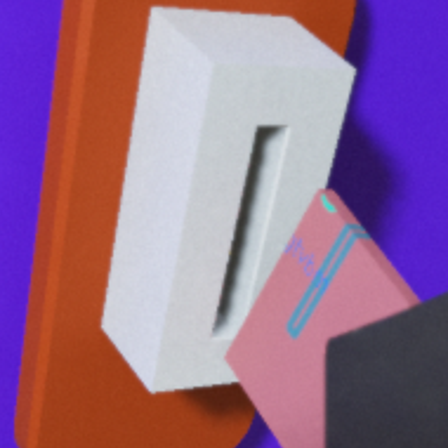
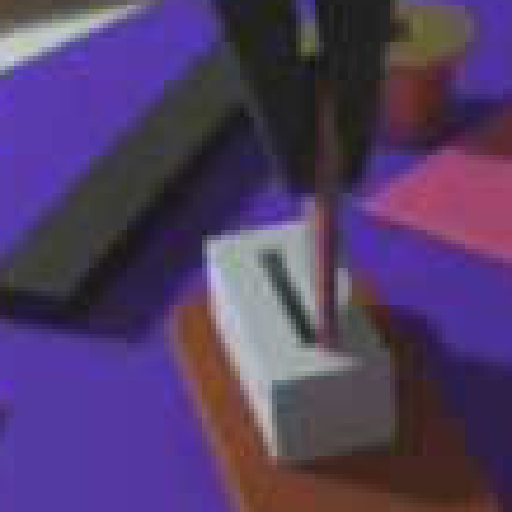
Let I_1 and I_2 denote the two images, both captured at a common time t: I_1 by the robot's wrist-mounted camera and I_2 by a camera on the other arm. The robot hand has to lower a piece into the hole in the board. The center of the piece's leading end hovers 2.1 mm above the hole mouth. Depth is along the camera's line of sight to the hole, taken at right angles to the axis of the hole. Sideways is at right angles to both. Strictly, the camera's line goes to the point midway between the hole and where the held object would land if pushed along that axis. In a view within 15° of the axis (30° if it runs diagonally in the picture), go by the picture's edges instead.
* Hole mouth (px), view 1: (248, 238)
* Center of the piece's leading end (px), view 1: (275, 276)
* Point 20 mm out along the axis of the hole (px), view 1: (344, 338)
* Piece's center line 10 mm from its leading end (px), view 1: (319, 337)
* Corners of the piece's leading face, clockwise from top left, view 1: (317, 187), (332, 189), (237, 356), (222, 356)
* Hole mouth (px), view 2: (292, 295)
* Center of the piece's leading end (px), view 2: (320, 291)
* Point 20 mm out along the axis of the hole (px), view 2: (282, 170)
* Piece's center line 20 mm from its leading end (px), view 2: (321, 177)
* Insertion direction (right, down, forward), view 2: [0.00, 0.75, 0.66]
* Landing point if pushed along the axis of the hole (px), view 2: (321, 304)
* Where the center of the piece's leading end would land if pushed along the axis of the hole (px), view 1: (266, 266)

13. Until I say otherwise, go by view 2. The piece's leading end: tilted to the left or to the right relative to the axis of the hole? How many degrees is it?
4° left

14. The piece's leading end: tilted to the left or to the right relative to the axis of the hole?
Left

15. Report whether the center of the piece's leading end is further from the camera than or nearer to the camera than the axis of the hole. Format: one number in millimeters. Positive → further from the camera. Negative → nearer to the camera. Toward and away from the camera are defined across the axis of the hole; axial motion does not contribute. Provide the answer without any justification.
-2.9

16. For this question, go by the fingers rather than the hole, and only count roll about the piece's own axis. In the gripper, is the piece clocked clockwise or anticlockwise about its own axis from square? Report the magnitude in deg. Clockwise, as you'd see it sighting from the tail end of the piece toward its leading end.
0°

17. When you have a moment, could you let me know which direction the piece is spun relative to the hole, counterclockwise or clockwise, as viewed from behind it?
Clockwise

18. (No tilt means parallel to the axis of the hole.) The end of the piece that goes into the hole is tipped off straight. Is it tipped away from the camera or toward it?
away

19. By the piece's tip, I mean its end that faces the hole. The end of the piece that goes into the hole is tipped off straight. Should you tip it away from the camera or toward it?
toward
